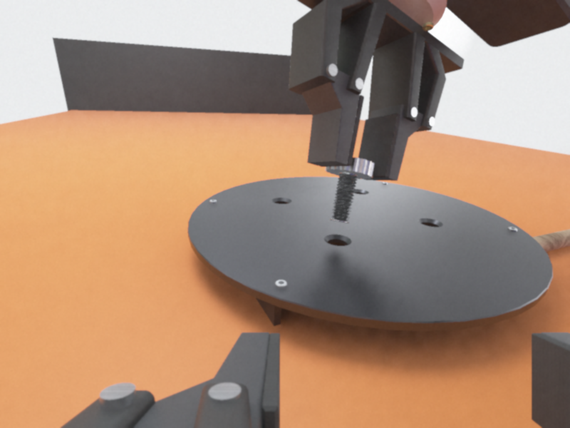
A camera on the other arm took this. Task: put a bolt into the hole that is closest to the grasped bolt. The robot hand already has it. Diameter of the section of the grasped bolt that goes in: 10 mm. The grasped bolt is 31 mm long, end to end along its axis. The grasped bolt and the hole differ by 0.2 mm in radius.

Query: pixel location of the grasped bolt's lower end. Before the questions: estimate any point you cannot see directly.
(339, 221)
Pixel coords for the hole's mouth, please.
(337, 240)
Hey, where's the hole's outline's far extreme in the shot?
(338, 235)
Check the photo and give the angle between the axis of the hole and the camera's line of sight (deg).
65 degrees
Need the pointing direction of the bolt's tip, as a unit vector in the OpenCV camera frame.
[-0.18, 0.98, 0.03]
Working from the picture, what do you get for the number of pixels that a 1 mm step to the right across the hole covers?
2.0
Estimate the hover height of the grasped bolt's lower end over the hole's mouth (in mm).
10.2 mm
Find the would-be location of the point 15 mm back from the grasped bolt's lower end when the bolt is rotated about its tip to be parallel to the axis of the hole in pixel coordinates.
(342, 193)
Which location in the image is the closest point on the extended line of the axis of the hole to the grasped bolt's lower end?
(339, 221)
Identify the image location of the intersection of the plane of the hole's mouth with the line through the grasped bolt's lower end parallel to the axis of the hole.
(337, 239)
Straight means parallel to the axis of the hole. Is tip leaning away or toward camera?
toward
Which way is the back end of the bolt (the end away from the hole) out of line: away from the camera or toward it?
Away from the camera
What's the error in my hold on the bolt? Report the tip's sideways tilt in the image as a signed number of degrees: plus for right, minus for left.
-4°
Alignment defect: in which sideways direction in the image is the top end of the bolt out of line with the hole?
Right
